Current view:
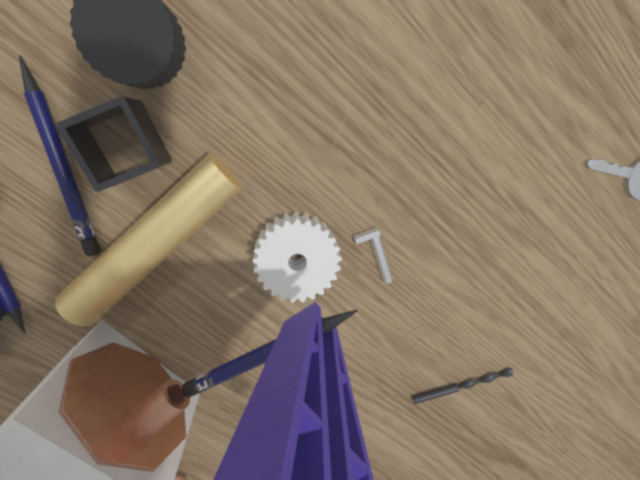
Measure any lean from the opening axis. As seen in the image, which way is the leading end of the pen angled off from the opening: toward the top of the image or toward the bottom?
top
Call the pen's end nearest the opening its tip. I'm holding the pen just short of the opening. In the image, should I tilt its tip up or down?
Down
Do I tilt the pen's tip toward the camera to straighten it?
Yes.
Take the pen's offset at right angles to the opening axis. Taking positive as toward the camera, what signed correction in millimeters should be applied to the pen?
+3.6 mm
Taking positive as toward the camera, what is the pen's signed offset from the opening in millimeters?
-3.6 mm
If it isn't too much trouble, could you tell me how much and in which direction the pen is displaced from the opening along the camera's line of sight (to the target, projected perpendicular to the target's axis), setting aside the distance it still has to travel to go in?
3.6 mm away from the camera
